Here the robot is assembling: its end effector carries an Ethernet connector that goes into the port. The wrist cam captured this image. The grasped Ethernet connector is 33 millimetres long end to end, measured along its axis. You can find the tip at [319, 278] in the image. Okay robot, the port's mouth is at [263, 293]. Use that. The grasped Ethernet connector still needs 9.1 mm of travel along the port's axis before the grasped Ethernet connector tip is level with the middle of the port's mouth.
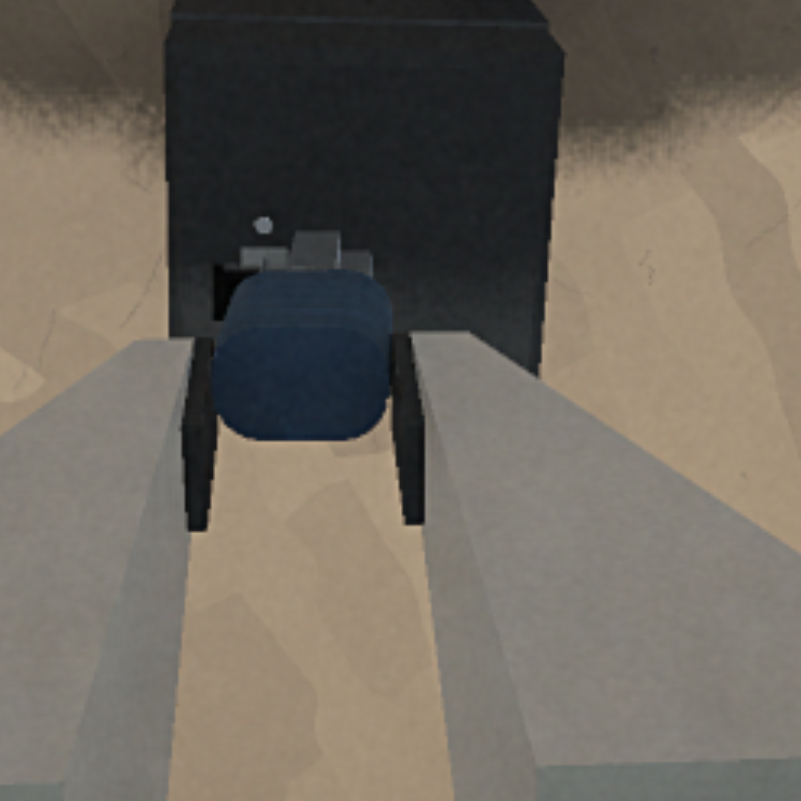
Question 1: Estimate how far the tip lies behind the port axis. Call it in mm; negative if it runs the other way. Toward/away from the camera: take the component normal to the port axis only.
-5.1
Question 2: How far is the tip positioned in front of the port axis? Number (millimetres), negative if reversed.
5.1
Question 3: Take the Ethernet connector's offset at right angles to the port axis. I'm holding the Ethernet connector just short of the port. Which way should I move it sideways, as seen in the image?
Left.
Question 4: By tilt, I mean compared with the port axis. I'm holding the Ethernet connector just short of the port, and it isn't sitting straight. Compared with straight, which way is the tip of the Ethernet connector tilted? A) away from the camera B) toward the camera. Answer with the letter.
A
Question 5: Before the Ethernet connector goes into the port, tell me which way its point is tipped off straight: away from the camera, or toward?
Away
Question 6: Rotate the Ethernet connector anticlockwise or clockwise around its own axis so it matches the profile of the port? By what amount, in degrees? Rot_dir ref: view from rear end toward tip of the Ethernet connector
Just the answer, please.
2° clockwise
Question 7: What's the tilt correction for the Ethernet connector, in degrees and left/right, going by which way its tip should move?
4° left
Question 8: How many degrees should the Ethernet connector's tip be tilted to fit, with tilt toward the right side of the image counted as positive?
-4°
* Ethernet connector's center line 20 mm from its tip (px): [308, 338]
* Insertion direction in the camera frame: [-0.04, -0.39, 0.92]
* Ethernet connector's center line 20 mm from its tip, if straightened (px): [321, 344]
